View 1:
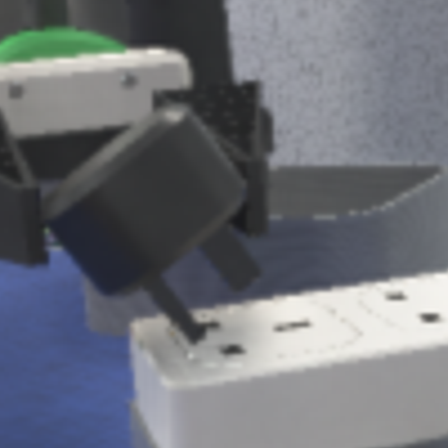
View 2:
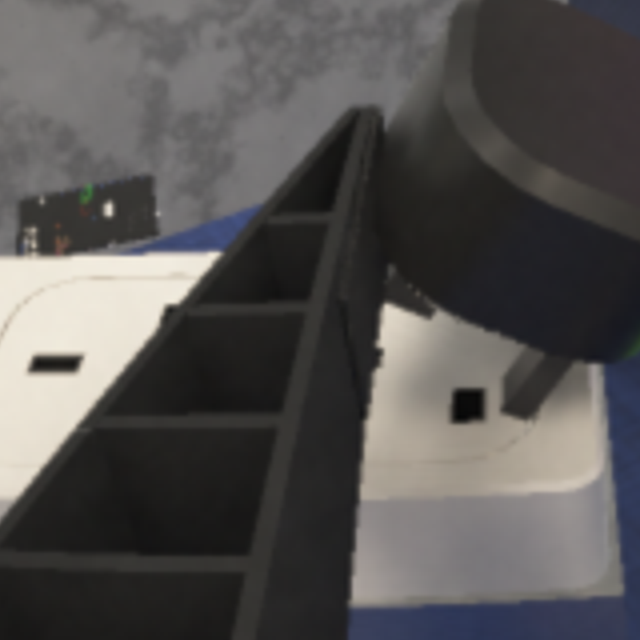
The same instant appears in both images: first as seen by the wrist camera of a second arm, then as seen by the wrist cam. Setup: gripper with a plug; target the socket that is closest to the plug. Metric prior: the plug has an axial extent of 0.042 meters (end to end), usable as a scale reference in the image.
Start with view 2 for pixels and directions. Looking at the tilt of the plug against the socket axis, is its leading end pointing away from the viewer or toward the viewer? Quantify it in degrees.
11 degrees away
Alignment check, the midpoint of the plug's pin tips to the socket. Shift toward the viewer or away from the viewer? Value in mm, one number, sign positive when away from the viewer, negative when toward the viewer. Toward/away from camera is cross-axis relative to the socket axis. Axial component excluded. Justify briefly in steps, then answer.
View 2: leading end at (453, 321), socket at (404, 356)
View 1: leading end at (223, 304), socket at (261, 330)
Let g be the gap along the axis, d the offset away from view 2's camera, and s the offset to the right in view 2
s ≈ 7.6 mm
In view 2 it looks 3.8 mm out along the axis: 0.77 g + 0.63 d - 0.02 s = 3.8
In view 1 it looks 6.8 mm out along the axis: 0.96 g - 0.25 d - 0.1 s = 6.8
Solving: g = 7.2 mm, d = -2.5 mm
Answer: +2.5
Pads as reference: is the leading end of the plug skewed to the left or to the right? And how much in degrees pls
31 degrees left
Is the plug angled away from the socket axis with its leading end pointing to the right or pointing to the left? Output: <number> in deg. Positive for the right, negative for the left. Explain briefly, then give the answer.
Leading end at (453, 321)
30 mm back along its center line: (554, 170)
If it were straight, that would be at (430, 134)
The difference has a component of 118.1 px to the right
At about 7.93 px/mm, that's 118.1 / 7.93 = 14.9 mm
Its top leans asin(14.9 / 30) = 30° that way, so its leading end points to the left
Answer: -30
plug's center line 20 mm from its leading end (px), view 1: (168, 235)
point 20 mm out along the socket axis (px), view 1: (253, 244)
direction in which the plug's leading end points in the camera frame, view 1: [0.59, 0.77, 0.24]
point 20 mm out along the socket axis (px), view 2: (385, 242)
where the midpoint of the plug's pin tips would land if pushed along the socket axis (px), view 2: (458, 360)
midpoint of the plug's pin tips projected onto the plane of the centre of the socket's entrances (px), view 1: (226, 334)
